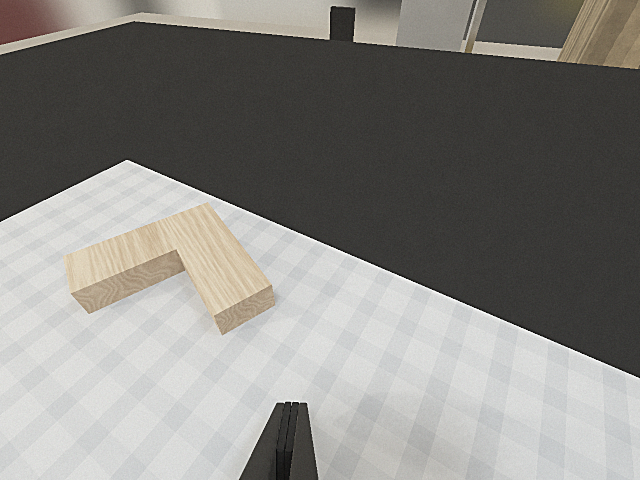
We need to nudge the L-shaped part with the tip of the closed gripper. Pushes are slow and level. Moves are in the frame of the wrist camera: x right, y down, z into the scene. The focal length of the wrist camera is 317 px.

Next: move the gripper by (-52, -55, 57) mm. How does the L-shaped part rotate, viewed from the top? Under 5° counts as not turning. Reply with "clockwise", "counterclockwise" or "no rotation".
counterclockwise
